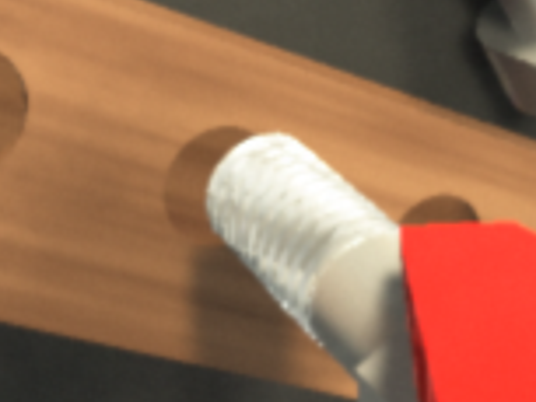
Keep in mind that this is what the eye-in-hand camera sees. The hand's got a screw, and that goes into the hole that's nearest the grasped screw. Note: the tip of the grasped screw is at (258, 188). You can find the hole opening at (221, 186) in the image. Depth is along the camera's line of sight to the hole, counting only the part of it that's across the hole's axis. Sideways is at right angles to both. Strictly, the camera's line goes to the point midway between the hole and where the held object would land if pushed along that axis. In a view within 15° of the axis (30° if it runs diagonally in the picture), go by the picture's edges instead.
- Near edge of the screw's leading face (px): (220, 163)
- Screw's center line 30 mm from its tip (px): (379, 304)
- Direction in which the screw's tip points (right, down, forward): [-0.44, -0.35, 0.83]
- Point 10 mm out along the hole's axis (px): (255, 209)
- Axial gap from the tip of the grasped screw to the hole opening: 7.8 mm
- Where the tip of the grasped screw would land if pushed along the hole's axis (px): (231, 171)
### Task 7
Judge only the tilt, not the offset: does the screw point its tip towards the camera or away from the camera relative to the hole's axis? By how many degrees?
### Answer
Towards, 5°
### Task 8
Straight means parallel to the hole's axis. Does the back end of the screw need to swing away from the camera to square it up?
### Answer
No
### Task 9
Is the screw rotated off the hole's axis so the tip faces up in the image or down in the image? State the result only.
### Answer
Up
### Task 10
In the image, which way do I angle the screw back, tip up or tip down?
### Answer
Tip down
